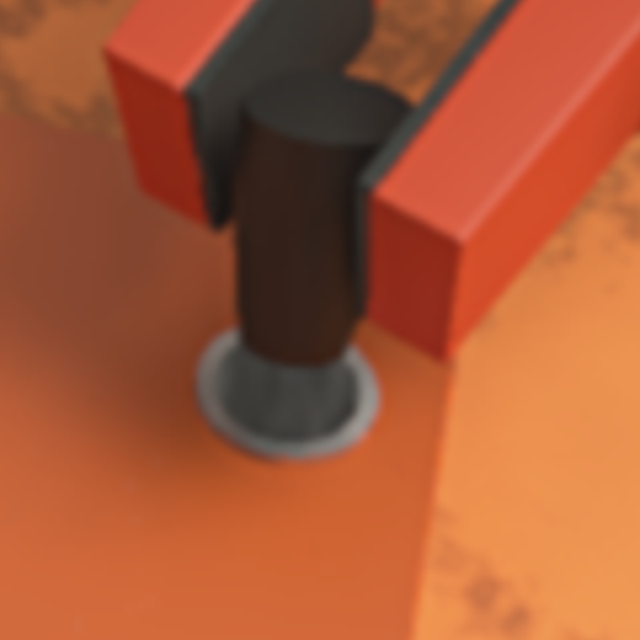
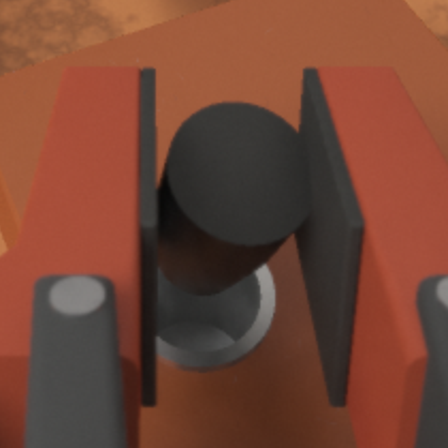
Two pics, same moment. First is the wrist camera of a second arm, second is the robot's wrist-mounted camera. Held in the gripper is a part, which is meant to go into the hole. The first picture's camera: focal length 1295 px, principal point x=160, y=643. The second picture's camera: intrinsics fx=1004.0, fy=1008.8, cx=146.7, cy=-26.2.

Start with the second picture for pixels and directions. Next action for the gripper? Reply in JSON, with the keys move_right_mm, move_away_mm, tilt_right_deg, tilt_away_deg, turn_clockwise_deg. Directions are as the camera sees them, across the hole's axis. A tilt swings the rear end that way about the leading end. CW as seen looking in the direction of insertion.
{"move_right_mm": 0.2, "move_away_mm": -1.4, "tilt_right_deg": -9, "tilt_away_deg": 10, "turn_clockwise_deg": 0}
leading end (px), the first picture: x=293, y=337
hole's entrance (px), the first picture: x=287, y=386
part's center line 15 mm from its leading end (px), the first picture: x=313, y=213
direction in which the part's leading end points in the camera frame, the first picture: [-0.07, 0.71, 0.70]
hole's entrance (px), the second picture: x=198, y=291
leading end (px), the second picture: x=200, y=248
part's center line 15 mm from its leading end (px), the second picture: x=222, y=207
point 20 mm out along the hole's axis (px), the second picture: x=203, y=214
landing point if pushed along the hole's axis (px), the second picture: x=197, y=282
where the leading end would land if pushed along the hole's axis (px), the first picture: x=281, y=393
